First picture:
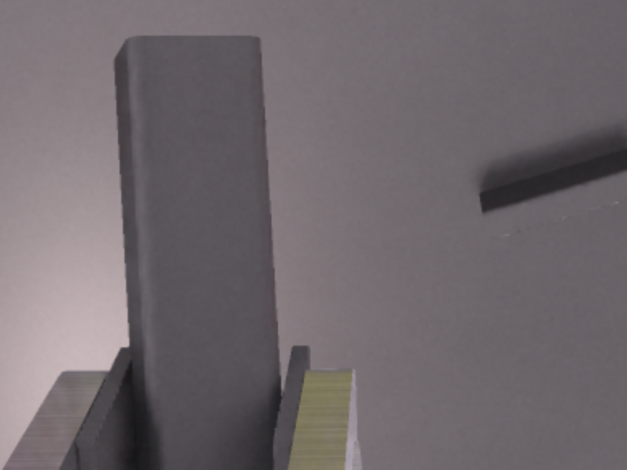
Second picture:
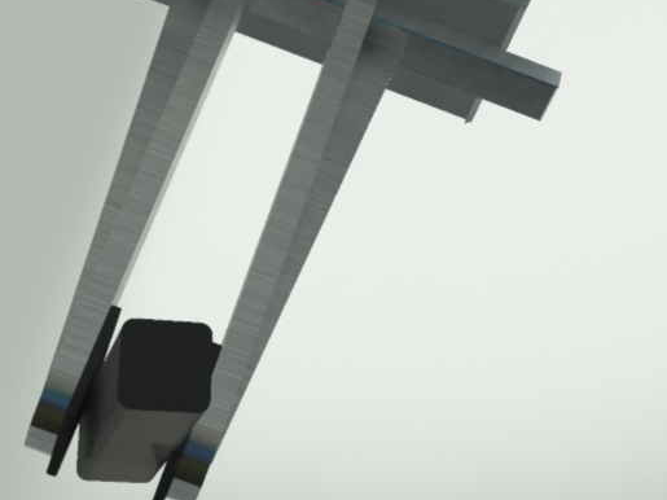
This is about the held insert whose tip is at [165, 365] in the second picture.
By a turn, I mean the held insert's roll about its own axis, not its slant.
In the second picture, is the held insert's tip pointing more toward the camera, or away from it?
Toward
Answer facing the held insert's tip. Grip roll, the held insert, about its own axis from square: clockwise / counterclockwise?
Counterclockwise
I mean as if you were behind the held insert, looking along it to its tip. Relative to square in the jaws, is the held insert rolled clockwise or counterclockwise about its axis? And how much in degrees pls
Clockwise, 18°
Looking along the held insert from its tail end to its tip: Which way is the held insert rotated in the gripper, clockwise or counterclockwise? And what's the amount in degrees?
Clockwise, 18°
